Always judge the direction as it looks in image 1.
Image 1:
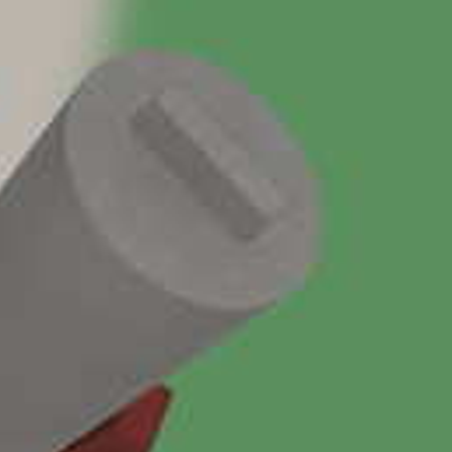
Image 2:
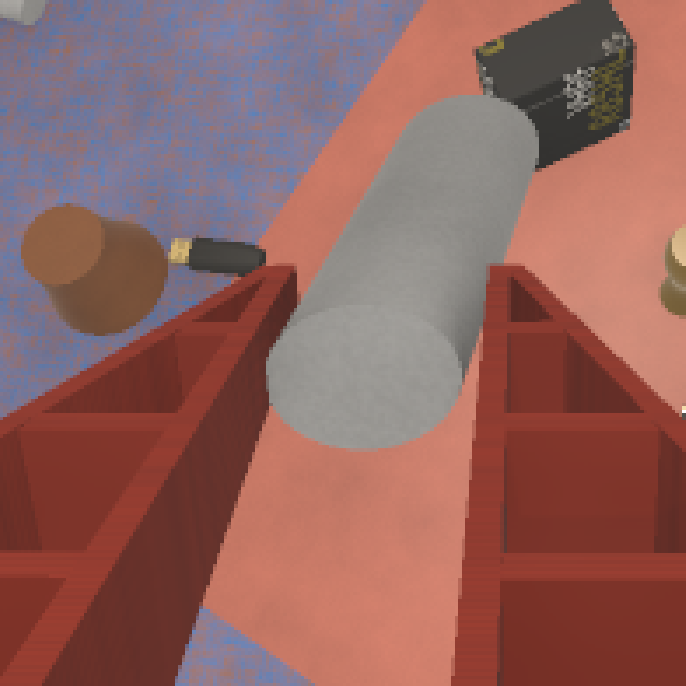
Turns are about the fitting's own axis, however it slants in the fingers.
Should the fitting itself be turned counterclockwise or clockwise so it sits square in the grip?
Counterclockwise
